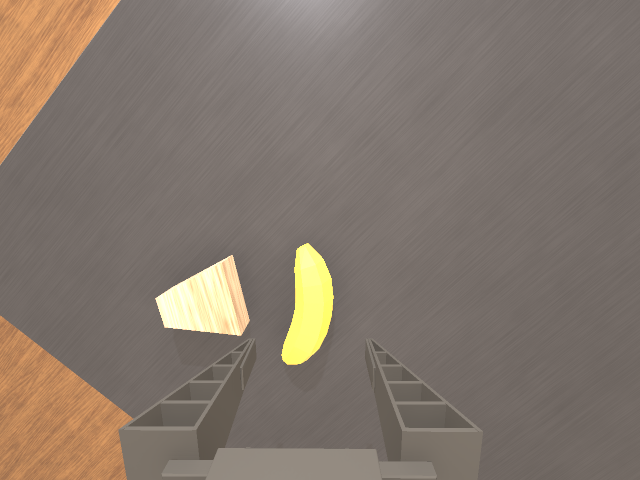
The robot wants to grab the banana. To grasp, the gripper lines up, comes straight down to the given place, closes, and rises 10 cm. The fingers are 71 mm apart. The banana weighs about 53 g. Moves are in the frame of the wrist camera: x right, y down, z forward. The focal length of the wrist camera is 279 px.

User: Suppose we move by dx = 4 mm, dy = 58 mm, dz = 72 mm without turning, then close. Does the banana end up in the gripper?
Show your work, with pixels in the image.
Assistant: Open fingertips: [279, 380] and [357, 381]
Their height above the table: 12 mm
Way in: clear.
Between the pads: nothing. They close 10 mm to the side of it.
Answer: No
